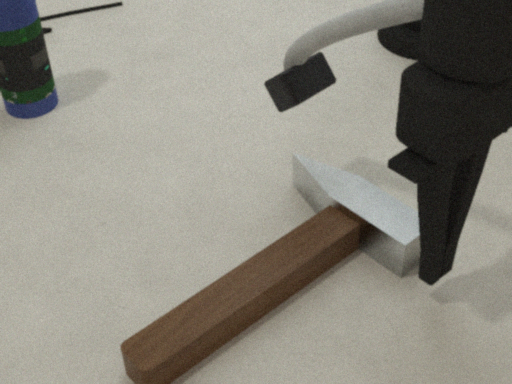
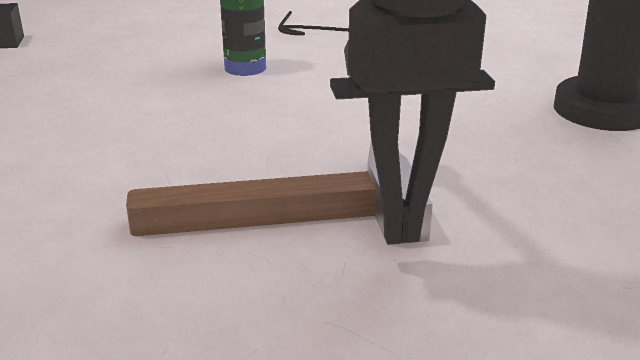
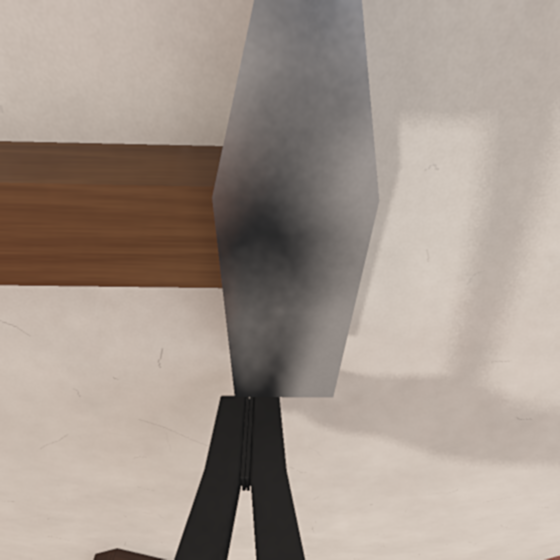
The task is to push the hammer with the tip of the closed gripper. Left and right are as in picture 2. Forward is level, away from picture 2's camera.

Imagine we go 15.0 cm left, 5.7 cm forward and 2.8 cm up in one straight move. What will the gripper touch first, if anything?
Nothing
